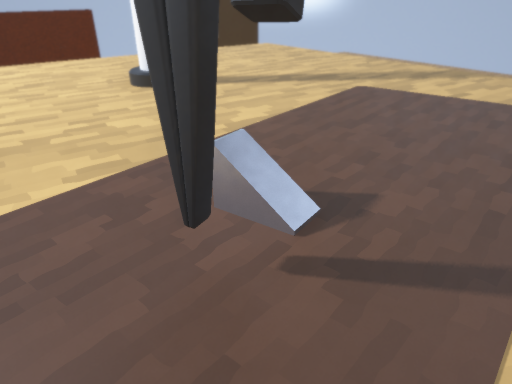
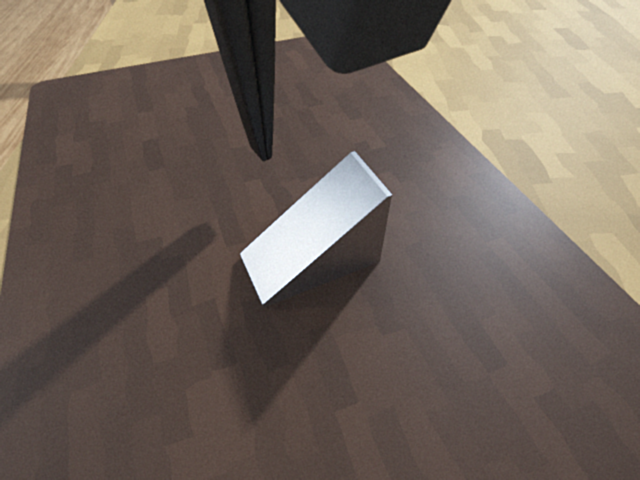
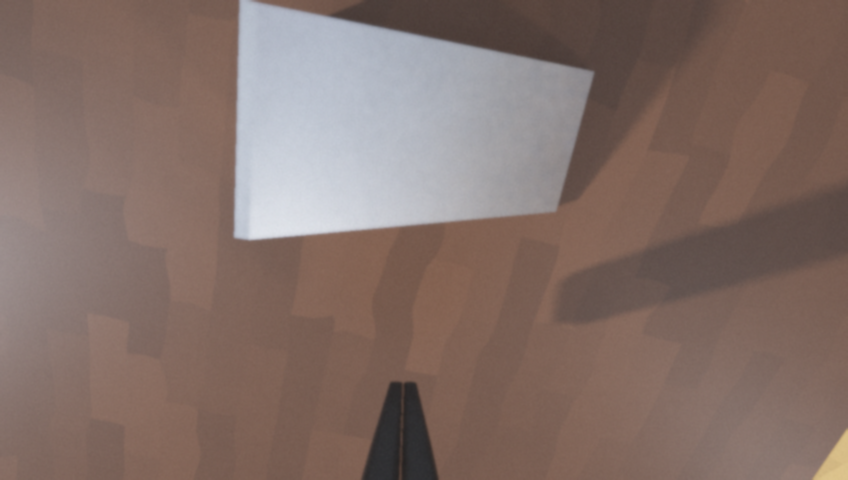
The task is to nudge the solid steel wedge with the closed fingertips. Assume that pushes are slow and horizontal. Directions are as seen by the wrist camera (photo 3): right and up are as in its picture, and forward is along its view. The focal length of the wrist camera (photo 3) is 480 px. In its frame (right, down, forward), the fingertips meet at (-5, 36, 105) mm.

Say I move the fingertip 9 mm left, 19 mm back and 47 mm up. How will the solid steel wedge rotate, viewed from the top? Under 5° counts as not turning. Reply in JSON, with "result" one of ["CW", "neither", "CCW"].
{"result": "CW"}

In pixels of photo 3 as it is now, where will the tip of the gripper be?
(345, 175)

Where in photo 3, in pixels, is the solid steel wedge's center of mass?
(400, 124)
